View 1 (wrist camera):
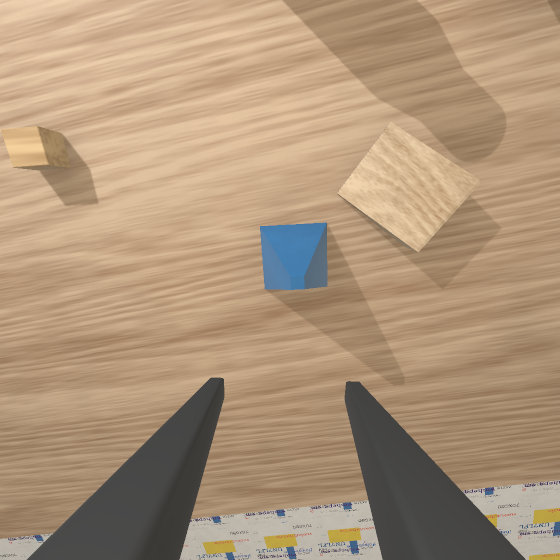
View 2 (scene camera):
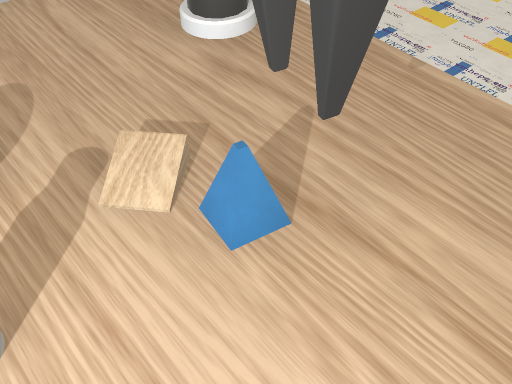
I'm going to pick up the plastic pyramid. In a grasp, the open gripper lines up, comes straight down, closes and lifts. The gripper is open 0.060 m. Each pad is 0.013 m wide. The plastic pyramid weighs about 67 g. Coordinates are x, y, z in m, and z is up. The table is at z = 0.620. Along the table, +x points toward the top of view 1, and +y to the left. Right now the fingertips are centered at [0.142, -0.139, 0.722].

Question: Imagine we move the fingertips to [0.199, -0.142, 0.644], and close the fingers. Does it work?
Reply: Yes

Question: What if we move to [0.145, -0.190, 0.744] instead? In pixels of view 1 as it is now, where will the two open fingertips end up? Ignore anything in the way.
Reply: [333, 420] and [480, 424]

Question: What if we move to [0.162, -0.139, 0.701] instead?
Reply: [230, 331] and [339, 333]

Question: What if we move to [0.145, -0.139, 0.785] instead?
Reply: [171, 532] and [393, 542]

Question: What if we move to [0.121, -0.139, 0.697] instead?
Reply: [235, 389] and [334, 392]

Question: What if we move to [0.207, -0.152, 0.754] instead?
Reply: [230, 284] and [424, 287]

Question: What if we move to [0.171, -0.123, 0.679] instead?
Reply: [212, 301] and [308, 303]

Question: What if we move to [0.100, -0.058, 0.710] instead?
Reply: [98, 429] and [198, 433]
